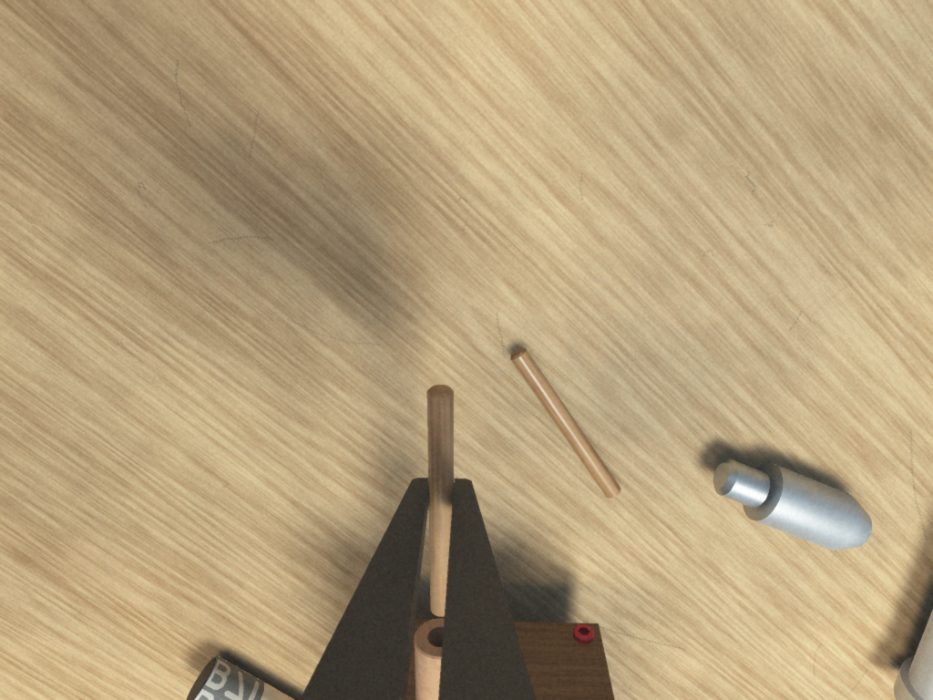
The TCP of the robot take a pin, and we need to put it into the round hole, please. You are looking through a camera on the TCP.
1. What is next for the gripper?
Shift the pin 1 mm towards the camera. Then slide it straight in.
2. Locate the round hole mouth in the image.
(440, 636)
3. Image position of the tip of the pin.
(442, 610)
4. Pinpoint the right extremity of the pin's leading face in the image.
(451, 609)
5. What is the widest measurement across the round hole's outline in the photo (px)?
26 px
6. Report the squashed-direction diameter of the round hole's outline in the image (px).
20 px
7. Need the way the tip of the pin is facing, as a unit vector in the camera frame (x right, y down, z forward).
[-0.01, 0.92, 0.38]
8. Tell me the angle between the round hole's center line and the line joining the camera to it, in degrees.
44°
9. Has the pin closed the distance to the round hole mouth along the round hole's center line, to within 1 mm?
no
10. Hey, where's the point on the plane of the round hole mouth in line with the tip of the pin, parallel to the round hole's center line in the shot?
(442, 634)
